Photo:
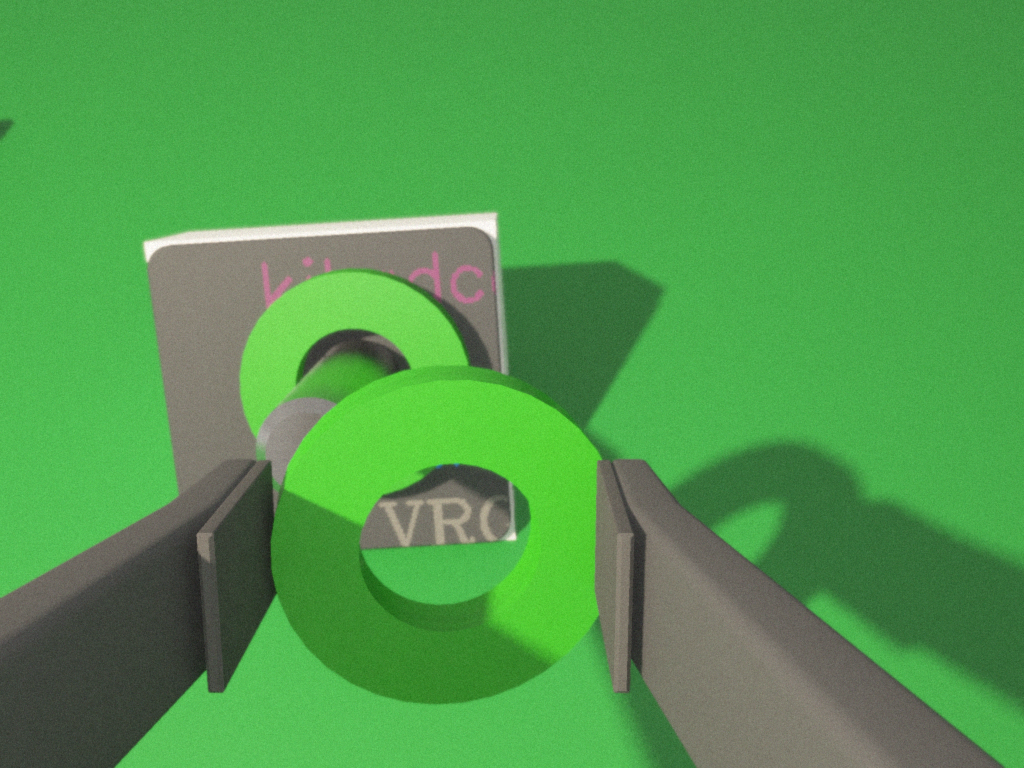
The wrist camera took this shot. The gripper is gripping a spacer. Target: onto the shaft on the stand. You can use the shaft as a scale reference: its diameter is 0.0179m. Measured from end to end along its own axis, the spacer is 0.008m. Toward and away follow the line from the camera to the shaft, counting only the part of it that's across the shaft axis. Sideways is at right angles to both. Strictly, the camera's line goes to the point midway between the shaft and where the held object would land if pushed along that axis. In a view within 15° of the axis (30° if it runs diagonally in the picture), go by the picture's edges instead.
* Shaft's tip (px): x=309, y=455
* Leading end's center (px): x=445, y=525
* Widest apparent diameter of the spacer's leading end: 335 px
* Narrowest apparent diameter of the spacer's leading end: 305 px
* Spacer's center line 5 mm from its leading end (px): x=449, y=540
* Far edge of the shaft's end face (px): x=293, y=493
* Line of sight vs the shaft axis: 20°
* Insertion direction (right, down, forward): [0.00, -0.22, 0.98]
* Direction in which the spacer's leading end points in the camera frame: [-0.16, -0.27, 0.95]
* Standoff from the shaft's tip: 18.8 mm
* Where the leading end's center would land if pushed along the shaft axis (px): x=453, y=484
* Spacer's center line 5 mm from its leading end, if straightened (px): x=443, y=538
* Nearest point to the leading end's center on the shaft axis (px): x=283, y=493

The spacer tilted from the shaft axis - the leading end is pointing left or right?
Left

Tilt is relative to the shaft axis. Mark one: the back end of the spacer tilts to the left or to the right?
right
